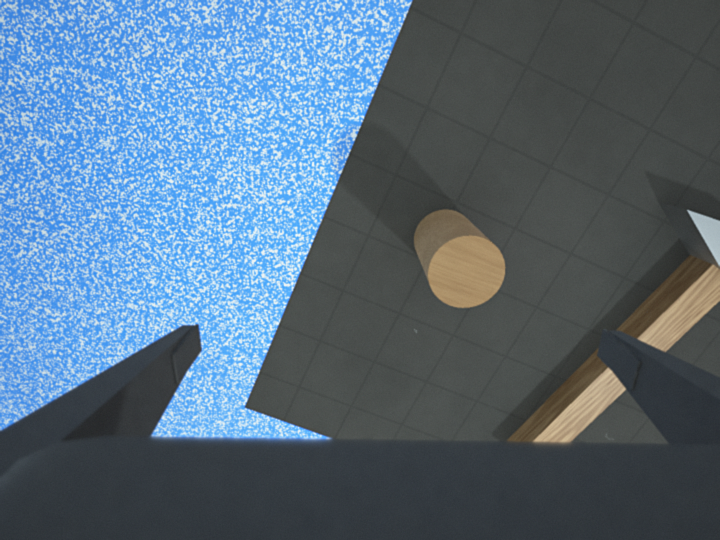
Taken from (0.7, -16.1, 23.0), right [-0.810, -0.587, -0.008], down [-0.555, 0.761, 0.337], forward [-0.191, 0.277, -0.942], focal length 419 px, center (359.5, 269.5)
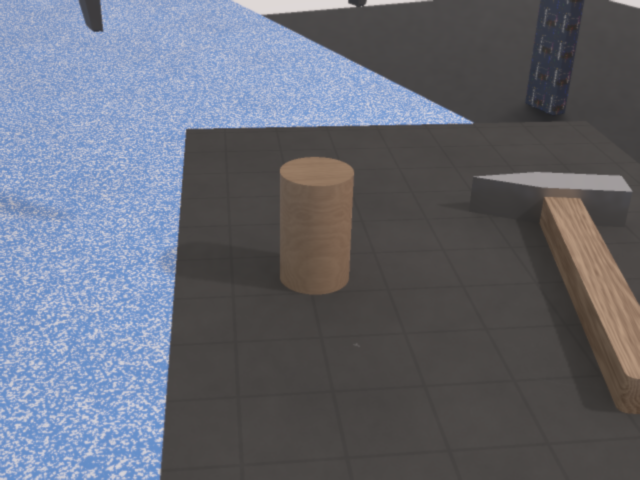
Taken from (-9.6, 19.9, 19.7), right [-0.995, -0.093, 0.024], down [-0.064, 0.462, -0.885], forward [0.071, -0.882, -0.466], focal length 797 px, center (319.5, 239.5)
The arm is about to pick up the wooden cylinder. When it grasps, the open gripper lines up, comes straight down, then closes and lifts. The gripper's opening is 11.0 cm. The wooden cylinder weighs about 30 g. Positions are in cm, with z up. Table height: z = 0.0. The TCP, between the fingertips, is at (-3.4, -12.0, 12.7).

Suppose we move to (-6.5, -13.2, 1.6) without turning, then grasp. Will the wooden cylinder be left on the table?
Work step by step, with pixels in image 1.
Open fingertips: (339, 249) and (545, 251)
Their height above the table: 1.6 cm
Way in: clear.
The fingers overlap it by 4.0 cm from their tips.
Width at the pads: 3.3 cm
Once gripped, the pads press on it head-on.
Weight: about 30 g
Center of mass: (453, 253), 0.2 cm horizontally from the middle of where it's gripped
The pads can hold that.
Answer: No.
